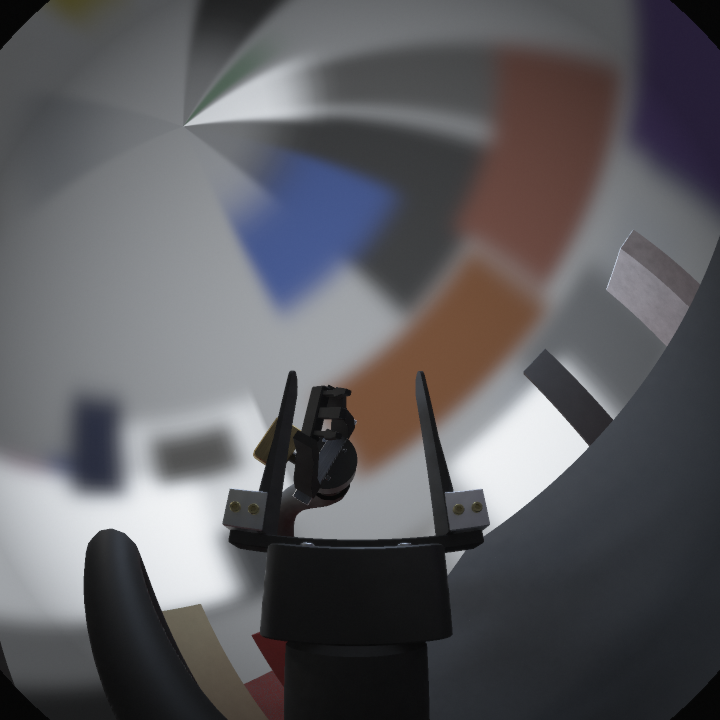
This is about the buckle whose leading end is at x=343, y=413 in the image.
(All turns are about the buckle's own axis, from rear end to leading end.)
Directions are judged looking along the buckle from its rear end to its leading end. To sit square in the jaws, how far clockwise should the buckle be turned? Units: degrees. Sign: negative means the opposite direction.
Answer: -22.5
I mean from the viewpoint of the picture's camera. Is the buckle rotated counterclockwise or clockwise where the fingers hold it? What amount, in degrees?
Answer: counterclockwise, 22.5°
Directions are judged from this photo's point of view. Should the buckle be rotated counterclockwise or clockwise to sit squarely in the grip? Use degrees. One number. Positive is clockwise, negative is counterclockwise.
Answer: 22.5
